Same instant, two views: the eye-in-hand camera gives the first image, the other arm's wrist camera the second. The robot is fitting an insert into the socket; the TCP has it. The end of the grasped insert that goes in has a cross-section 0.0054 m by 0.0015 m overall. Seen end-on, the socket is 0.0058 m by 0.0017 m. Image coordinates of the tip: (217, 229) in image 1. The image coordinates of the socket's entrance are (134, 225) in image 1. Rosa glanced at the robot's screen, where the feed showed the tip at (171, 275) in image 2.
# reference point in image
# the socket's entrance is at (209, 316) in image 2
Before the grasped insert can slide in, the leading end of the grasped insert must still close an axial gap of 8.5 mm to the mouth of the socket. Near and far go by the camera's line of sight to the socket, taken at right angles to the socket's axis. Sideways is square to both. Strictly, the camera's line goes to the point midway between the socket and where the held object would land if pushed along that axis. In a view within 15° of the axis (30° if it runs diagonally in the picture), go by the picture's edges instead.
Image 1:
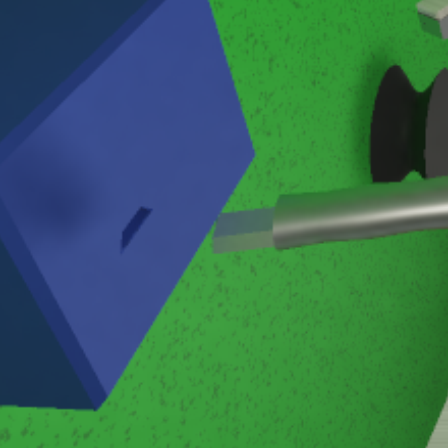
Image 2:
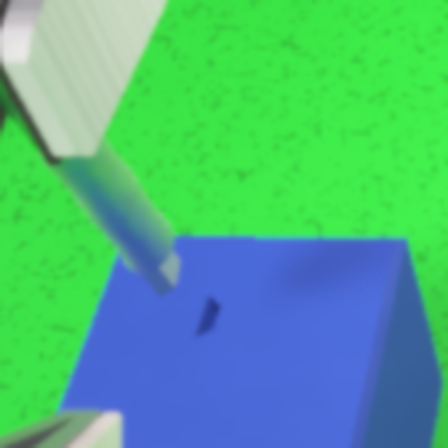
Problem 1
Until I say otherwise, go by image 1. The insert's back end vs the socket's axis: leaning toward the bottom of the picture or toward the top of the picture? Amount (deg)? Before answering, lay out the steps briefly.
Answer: Tip at (217, 229)
20 mm back along its center line: (398, 207)
If it were straight, that would be at (391, 236)
The difference has a component of 29.2 px toward the top of the picture
At about 9.44 px/mm, that's 29.2 / 9.44 = 3.1 mm
Its back end leans asin(3.1 / 20) = 9° that way, so its tip points toward the bottom of the picture
Answer: Up, 9 deg
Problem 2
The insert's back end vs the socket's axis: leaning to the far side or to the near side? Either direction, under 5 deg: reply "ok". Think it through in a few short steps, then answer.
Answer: If it were straight, the insert would be seen about 62° from end-on
It's seen about 72° from end-on
Its back end leans 72 - 62 = 10° to the far side, so its tip points to the near side
Answer: Far side
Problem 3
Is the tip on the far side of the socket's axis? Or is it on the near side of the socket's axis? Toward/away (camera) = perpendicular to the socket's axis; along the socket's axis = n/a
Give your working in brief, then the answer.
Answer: Image 1: tip at (217, 229), socket at (134, 225)
Image 2: tip at (171, 275), socket at (209, 316)
Let g be the gap along the axis, d the offset away from image 1's camera, and s the offset downward in image 1
s ≈ 0.1 mm
In image 1 it looks 8.2 mm out along the axis: 0.85 g + 0.53 d = 8.2
In image 2 it looks -1.9 mm across the axis (right is positive): -0.99 d - 0.16 s = -1.9
Solving: g = 8.5 mm, d = 1.9 mm
Answer: Far side
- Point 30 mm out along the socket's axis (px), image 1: (399, 235)
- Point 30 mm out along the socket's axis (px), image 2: (129, 125)
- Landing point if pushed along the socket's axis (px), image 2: (192, 324)
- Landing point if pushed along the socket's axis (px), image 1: (144, 227)
